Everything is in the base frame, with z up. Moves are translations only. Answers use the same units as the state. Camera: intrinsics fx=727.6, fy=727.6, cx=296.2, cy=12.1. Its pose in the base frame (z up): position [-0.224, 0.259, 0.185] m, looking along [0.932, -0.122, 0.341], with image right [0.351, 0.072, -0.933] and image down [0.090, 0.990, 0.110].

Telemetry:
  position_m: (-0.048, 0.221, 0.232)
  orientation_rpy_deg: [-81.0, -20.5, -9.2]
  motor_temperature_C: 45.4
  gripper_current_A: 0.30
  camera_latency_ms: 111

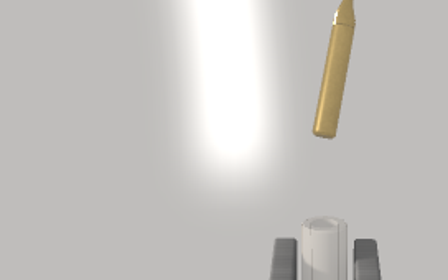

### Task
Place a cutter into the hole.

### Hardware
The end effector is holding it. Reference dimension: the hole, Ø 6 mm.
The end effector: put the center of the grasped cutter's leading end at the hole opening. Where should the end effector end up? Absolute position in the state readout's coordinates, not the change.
(-0.055, 0.239, 0.231)
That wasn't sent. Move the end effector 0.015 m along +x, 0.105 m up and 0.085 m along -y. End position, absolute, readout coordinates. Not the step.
(-0.033, 0.136, 0.337)
